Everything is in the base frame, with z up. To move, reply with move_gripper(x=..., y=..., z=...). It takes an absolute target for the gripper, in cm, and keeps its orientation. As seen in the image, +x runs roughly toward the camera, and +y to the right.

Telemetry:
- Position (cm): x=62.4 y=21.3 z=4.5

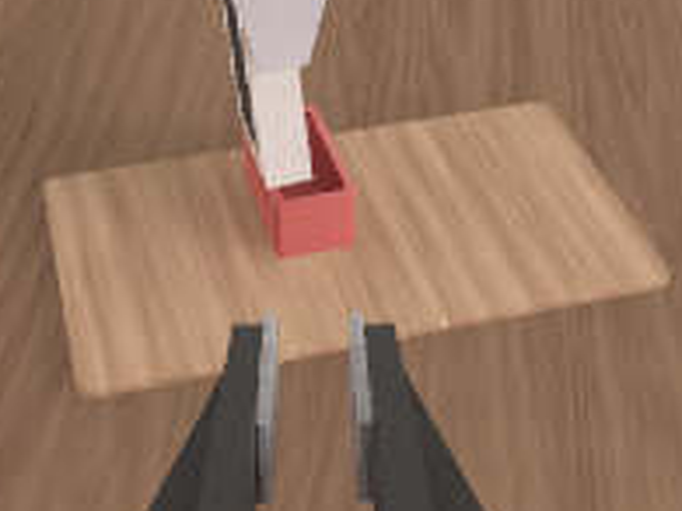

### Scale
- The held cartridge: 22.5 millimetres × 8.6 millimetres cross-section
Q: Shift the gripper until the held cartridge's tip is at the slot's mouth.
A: move_gripper(x=62.1, y=21.7, z=4.3)
